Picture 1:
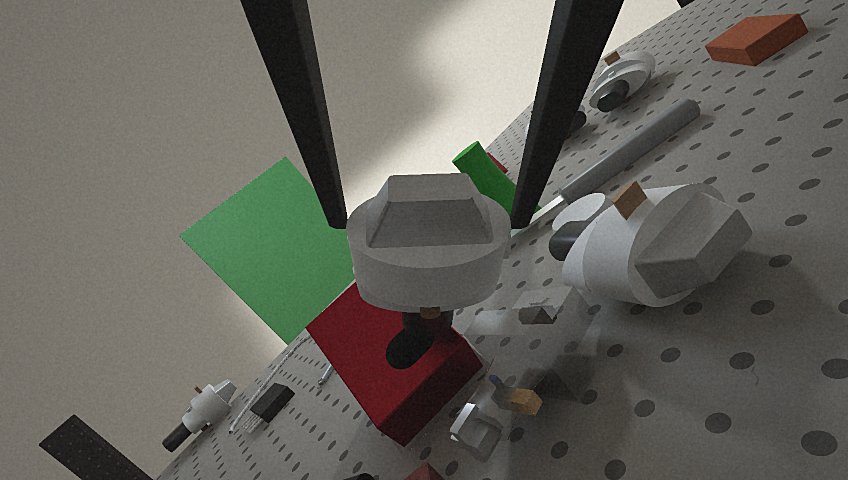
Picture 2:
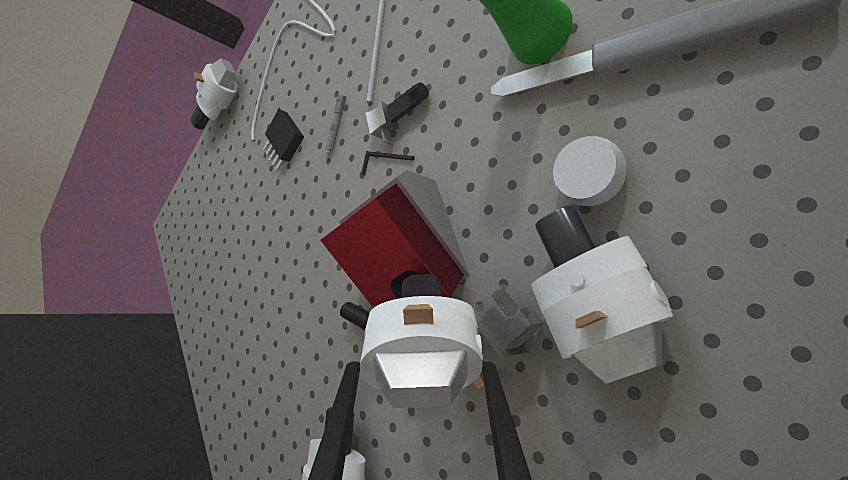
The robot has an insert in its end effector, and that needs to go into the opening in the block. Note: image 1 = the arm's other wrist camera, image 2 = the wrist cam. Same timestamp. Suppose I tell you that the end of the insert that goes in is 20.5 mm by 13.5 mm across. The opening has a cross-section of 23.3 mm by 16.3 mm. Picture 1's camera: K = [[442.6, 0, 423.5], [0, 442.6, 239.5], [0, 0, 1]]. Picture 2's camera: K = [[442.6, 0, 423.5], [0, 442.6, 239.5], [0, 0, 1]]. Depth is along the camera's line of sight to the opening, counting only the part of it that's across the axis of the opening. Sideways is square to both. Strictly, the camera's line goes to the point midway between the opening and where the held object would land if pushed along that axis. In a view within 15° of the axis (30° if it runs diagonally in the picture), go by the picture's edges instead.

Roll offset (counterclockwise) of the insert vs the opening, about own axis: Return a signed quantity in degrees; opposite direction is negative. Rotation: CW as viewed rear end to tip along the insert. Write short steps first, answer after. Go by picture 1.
Across its tip, its midline runs from (403, 322) to (450, 320)
Matched to the opening, that would run from (408, 335) to (445, 307)
So it's rolled about 37° clockwise
Answer: -37
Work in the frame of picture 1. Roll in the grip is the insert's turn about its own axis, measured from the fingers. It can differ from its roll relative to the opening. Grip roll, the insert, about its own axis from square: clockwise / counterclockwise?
counterclockwise
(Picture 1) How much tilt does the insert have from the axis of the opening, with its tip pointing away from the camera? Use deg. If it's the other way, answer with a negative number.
14
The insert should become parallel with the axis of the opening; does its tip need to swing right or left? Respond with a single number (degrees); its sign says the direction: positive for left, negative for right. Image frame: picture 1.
-16
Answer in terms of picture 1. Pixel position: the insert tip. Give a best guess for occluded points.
(427, 321)
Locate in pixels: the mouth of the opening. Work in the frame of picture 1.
(410, 344)
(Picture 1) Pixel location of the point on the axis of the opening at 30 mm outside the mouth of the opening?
(378, 308)
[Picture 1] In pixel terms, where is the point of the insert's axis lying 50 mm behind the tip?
(428, 246)
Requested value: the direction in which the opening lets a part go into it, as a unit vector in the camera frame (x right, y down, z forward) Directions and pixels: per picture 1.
[0.35, 0.60, 0.72]
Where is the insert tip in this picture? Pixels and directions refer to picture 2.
(421, 285)
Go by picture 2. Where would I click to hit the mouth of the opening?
(408, 286)
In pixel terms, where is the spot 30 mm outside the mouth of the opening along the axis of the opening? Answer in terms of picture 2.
(384, 316)
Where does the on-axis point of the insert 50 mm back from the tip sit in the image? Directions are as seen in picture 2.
(421, 349)
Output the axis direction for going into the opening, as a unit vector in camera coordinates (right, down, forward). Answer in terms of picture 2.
[0.35, -0.40, 0.85]
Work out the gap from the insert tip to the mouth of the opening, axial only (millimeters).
5.4 mm
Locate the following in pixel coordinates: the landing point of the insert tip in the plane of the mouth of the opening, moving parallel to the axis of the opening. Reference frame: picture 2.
(425, 280)
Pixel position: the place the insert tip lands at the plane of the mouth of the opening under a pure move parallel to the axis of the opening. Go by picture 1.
(431, 327)
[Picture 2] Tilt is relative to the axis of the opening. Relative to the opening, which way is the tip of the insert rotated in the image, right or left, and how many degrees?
Left, 18 degrees
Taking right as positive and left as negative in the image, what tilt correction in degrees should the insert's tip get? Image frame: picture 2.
18°
